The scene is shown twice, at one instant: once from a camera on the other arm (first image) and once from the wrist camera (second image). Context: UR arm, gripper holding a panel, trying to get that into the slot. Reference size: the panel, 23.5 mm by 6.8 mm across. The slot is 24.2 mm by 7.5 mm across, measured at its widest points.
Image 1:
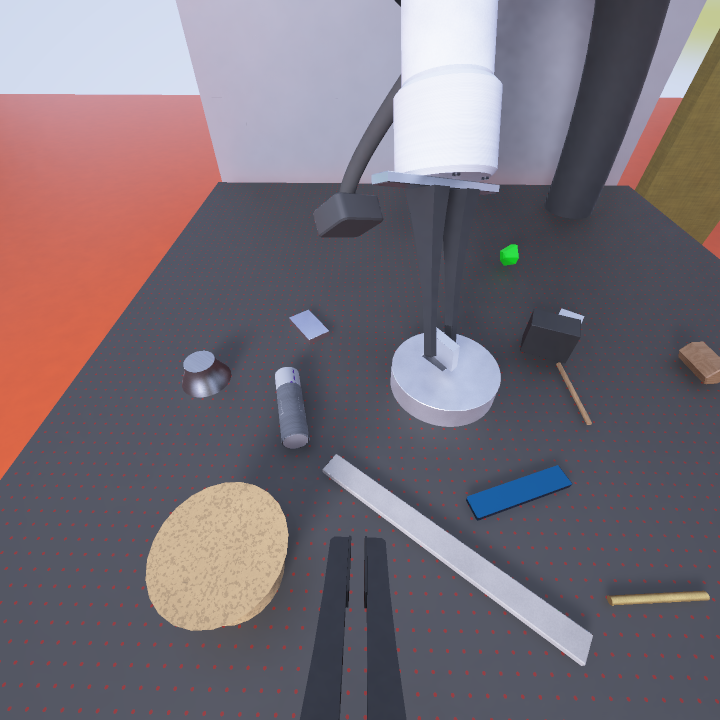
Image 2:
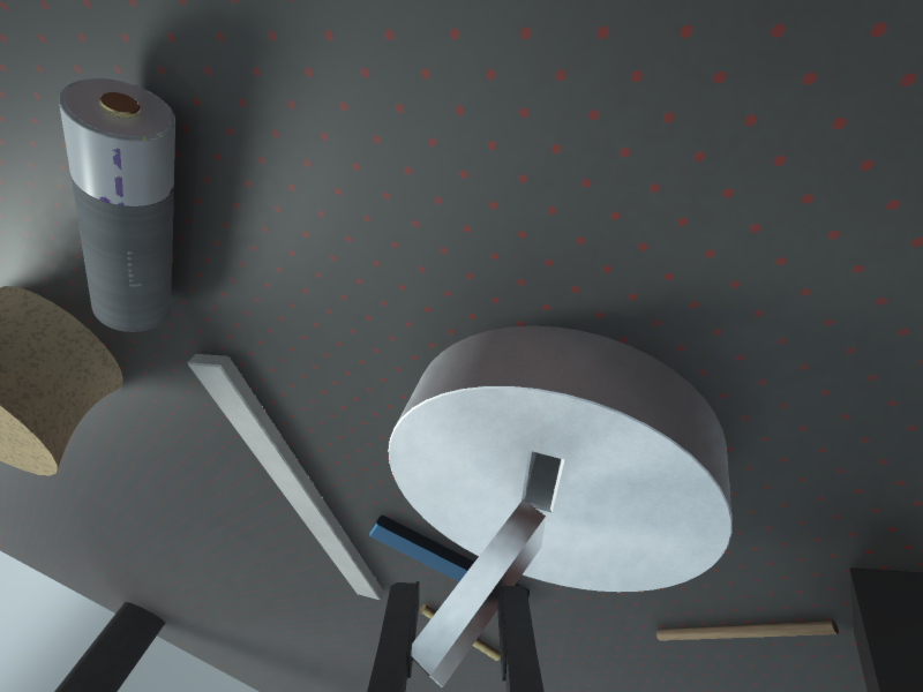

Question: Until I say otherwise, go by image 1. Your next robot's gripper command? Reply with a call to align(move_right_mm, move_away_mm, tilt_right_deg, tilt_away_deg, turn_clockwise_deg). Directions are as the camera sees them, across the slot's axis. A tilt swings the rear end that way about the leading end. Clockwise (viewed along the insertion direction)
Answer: align(-7.2, 4.2, 4, 24, 0)
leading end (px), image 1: (443, 360)
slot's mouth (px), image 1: (434, 360)
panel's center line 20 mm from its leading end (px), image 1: (444, 350)
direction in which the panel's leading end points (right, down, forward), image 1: [0.18, 0.37, 0.91]
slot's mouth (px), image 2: (541, 483)
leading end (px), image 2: (533, 524)
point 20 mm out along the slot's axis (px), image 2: (524, 554)
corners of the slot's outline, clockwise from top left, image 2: (531, 452), (561, 460), (549, 510), (523, 503)
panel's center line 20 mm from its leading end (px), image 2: (486, 587)
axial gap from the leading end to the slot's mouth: 7 mm
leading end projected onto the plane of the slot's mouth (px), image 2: (538, 500)
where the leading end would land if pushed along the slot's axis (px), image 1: (442, 366)
